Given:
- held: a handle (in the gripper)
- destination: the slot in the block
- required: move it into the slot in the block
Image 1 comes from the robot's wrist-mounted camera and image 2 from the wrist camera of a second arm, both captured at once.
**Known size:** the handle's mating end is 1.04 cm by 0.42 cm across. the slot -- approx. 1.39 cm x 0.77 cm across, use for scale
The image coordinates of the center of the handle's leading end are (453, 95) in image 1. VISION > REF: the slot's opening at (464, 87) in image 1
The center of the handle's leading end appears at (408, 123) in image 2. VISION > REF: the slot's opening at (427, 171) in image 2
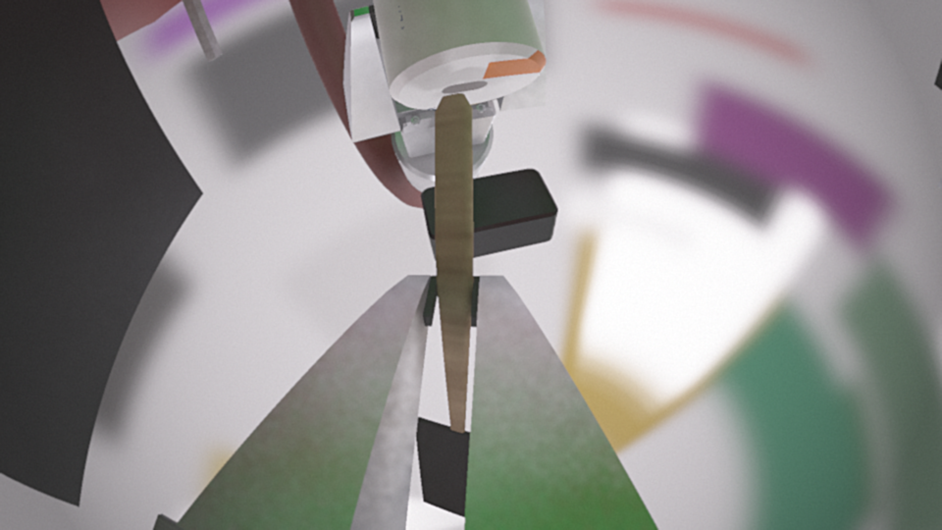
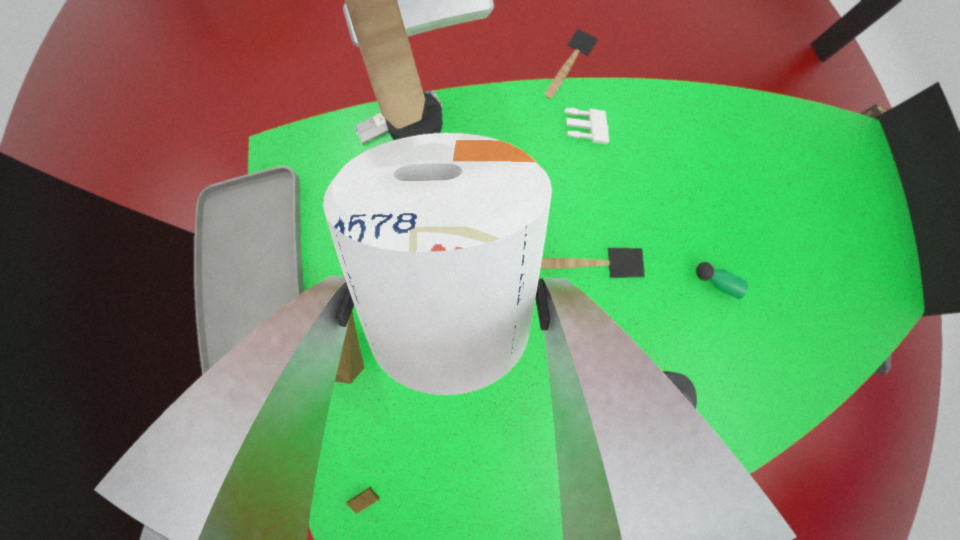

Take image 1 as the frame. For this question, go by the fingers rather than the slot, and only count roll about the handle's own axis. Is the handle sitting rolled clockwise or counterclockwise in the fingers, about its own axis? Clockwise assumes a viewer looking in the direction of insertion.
Counterclockwise
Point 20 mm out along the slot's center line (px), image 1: (479, 150)
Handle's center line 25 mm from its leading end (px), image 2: (376, 18)
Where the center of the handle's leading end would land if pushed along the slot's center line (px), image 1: (448, 74)
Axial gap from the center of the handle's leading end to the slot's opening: 6.2 mm
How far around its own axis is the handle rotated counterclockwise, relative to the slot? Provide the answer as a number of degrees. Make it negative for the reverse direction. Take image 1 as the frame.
+32
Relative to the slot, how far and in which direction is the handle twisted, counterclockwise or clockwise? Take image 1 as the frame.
It's twisted 32° counterclockwise.
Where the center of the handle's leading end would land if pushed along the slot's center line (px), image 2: (411, 148)
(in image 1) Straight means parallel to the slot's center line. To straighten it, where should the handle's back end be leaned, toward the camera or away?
It should be leaned away from the camera.
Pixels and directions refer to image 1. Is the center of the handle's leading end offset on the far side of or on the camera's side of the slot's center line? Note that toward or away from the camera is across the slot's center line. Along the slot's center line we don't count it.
Camera's side
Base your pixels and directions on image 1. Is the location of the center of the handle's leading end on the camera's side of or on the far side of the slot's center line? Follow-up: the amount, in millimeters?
Camera's side, 13.3 mm
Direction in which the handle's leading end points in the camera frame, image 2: [0.20, 0.73, 0.66]
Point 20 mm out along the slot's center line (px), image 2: (420, 73)
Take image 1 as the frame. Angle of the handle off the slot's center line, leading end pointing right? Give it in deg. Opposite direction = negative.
+12
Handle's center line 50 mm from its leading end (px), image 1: (454, 288)
